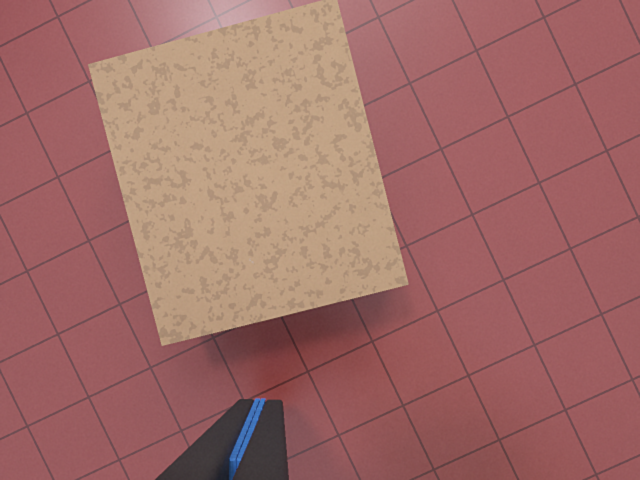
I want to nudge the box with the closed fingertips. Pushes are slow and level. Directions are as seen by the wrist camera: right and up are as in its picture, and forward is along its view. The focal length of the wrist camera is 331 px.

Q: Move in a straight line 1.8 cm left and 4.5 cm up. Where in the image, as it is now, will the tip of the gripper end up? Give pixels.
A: [202, 282]

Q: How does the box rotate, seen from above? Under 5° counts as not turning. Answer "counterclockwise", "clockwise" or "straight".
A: clockwise
